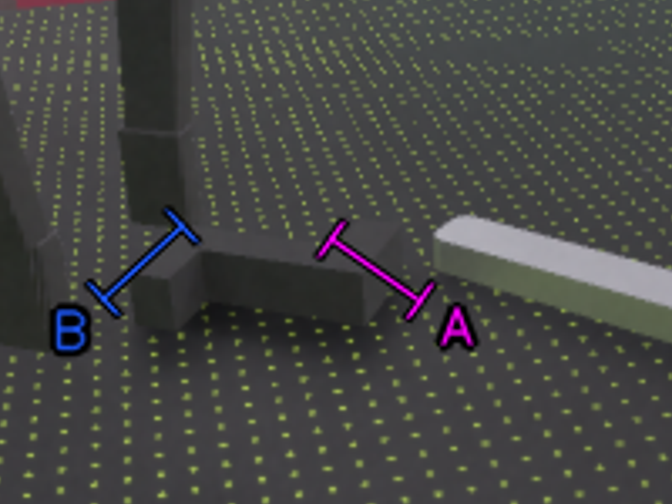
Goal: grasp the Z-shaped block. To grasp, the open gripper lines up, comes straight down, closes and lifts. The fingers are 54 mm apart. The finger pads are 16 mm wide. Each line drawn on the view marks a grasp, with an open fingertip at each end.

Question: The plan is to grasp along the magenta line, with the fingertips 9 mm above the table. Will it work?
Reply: Yes
